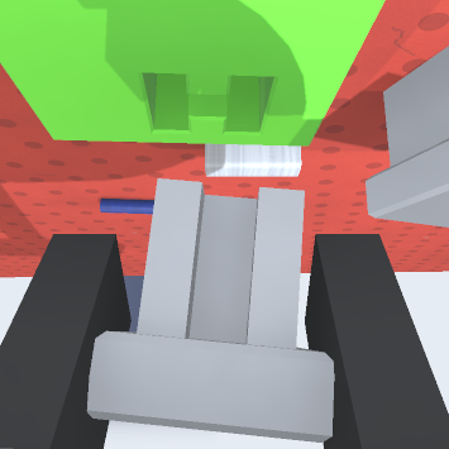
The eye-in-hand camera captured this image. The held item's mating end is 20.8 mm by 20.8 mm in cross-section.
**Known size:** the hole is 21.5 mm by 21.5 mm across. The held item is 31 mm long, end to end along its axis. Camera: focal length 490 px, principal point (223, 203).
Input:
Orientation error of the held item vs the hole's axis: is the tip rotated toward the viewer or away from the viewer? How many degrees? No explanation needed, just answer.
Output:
Toward, 2°
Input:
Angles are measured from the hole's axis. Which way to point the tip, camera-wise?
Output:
Away from the camera.
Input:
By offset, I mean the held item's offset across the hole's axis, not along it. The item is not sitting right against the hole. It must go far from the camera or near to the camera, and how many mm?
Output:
Far from the camera, by 5 mm.
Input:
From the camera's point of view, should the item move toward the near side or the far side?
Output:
Toward the far side.
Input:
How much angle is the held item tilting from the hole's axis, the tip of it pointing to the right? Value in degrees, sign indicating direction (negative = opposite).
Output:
5
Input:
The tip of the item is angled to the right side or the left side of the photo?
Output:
It is angled to the right side.
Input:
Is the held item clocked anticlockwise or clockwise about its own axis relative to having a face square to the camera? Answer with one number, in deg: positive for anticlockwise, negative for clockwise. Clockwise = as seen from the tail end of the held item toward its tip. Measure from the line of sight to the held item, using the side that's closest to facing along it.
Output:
2
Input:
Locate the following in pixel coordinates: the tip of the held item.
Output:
(231, 203)
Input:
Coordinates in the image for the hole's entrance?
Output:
(207, 108)
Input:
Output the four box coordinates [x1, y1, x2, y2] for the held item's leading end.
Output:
[159, 179, 304, 222]
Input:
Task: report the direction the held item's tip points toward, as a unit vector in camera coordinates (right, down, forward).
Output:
[0.09, -0.96, 0.26]
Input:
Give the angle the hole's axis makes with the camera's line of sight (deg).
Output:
62°
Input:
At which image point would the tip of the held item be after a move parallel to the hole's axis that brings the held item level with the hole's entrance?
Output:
(231, 94)
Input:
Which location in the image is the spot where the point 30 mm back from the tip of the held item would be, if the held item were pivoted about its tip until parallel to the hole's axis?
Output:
(230, 403)
